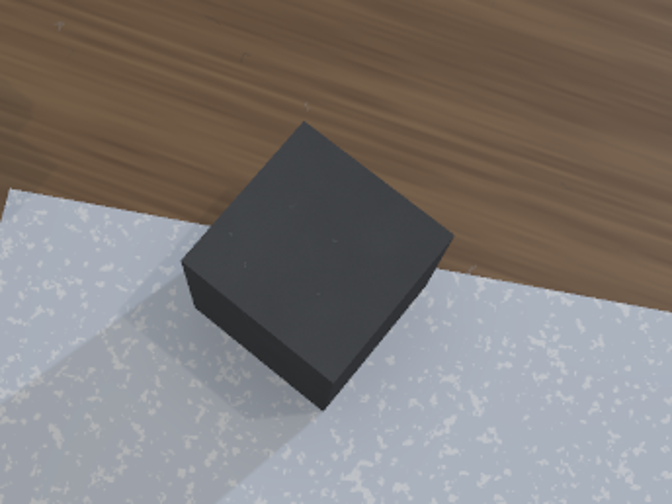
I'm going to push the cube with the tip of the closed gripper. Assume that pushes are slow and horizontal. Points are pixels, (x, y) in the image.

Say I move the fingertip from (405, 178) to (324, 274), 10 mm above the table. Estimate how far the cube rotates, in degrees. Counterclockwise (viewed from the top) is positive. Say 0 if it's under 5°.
0
